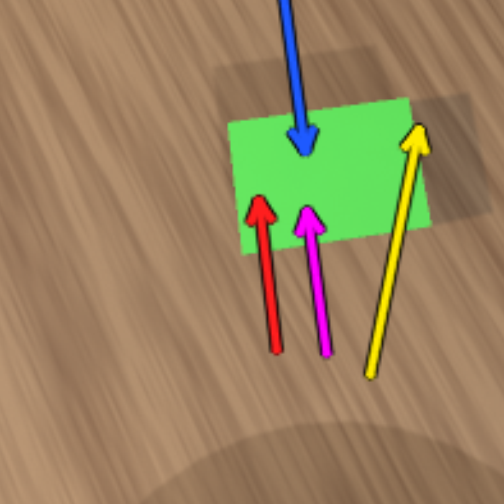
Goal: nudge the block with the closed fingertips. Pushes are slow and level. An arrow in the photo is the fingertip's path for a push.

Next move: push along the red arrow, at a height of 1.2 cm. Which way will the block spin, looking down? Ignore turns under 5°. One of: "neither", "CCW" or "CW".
CW

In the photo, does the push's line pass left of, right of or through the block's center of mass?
Left of it

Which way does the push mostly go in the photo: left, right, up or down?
up

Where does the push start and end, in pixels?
From (276, 350) to (258, 200)
